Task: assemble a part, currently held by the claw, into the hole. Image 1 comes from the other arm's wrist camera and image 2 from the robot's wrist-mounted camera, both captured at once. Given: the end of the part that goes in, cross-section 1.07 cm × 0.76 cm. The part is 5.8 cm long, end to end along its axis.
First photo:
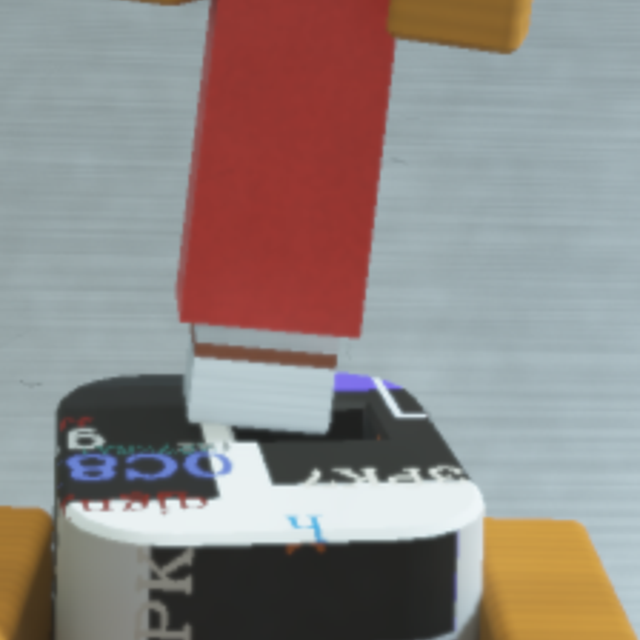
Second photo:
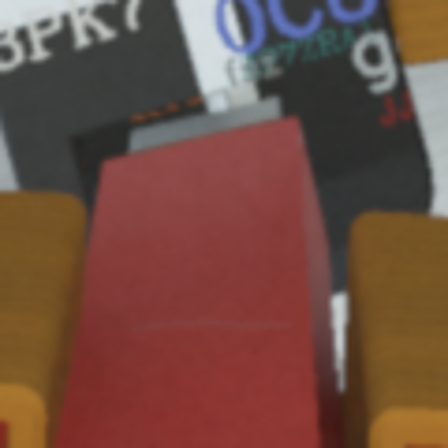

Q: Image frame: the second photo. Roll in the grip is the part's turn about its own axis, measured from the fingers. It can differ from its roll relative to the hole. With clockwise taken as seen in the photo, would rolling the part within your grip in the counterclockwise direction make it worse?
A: Yes

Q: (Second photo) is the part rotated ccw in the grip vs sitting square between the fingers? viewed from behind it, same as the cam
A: yes

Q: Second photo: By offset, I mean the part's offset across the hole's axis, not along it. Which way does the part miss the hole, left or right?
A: right

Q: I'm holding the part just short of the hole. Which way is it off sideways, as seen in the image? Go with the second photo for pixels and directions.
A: Right.

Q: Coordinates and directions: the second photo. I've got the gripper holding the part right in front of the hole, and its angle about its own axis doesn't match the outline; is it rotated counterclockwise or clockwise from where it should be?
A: It's rotated 2.5° clockwise from where it should be.

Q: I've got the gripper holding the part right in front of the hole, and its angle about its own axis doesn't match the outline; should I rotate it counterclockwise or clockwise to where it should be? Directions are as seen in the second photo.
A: Rotate it 2.5° counterclockwise.

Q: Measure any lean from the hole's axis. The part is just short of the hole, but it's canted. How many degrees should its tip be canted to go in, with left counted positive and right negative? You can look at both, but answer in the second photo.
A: +5.1°

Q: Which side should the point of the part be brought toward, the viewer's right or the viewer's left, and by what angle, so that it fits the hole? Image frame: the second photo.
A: The viewer's left, 5.1°
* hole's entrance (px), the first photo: [302, 421]
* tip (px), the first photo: [253, 412]
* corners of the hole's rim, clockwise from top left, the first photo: [225, 405], [363, 402], [383, 437], [237, 440]
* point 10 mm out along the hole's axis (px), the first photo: [306, 292]
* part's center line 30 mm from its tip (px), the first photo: [299, 27]
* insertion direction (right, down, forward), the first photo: [-0.03, 1.00, 0.02]
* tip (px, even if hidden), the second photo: [217, 162]
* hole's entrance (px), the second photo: [164, 171]
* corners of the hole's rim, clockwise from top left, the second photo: [75, 140], [223, 94], [253, 201], [105, 247]
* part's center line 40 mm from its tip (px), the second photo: [207, 417]
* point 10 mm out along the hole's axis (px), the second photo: [171, 218]
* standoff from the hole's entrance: 0.6 mm
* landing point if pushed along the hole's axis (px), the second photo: [216, 160]
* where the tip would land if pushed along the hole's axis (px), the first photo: [253, 420]

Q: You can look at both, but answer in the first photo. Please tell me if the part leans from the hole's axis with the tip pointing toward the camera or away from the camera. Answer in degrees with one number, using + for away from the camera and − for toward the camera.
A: -0.9
